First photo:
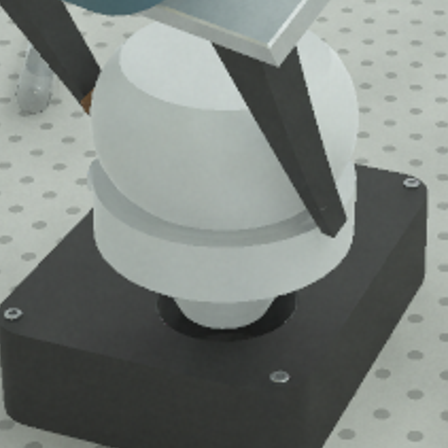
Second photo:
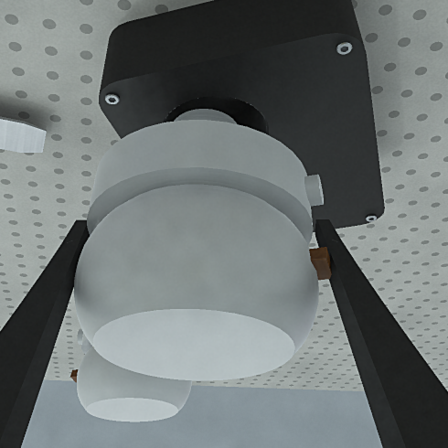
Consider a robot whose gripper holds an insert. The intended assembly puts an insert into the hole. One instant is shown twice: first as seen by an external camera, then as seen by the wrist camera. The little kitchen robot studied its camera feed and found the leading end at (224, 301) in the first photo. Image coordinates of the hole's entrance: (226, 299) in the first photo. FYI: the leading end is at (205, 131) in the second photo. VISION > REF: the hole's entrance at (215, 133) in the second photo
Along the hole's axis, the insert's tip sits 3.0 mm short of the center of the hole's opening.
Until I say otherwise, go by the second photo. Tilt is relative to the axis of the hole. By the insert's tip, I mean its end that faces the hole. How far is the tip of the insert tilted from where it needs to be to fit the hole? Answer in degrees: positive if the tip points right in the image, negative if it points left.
+2.1°
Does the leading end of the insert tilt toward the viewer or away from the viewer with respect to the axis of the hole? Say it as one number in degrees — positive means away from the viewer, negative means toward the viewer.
0.4
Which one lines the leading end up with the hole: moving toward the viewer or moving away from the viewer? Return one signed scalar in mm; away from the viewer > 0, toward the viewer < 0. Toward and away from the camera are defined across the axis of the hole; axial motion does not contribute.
4
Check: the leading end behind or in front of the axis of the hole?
in front
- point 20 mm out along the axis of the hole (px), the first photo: (225, 226)
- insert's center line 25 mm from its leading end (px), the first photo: (224, 210)
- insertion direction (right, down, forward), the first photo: [-0.02, 0.88, 0.47]
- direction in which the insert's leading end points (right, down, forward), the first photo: [-0.05, 0.87, 0.49]
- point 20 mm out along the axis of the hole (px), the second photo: (215, 186)
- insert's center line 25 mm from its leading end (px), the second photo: (201, 202)
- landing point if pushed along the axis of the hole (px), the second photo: (205, 124)
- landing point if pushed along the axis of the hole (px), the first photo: (224, 312)
